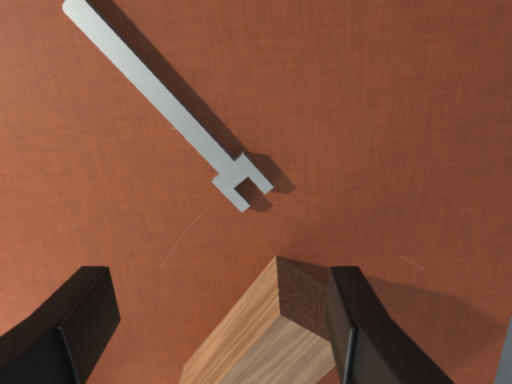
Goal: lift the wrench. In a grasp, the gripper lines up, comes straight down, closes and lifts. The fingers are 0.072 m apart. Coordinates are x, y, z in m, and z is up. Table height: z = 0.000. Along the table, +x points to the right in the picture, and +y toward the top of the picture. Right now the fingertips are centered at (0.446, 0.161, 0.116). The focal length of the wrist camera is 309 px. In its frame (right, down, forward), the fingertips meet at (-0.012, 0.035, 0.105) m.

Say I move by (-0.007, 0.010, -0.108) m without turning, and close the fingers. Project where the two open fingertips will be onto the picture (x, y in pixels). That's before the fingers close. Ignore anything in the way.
(175, 169) and (285, 169)

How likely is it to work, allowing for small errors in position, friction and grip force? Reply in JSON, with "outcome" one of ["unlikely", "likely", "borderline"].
{"outcome": "borderline"}

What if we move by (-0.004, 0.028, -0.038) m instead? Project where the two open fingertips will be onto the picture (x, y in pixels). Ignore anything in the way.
(133, 178) and (304, 177)

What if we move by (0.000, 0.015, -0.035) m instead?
(145, 210) and (313, 209)

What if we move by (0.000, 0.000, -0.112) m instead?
(188, 181) and (294, 181)

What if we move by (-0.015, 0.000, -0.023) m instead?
(104, 255) and (279, 255)

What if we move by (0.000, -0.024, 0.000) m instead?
(126, 346) and (320, 348)

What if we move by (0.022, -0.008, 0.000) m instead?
(181, 312) and (389, 313)

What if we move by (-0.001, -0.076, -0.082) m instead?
(186, 302) and (292, 302)
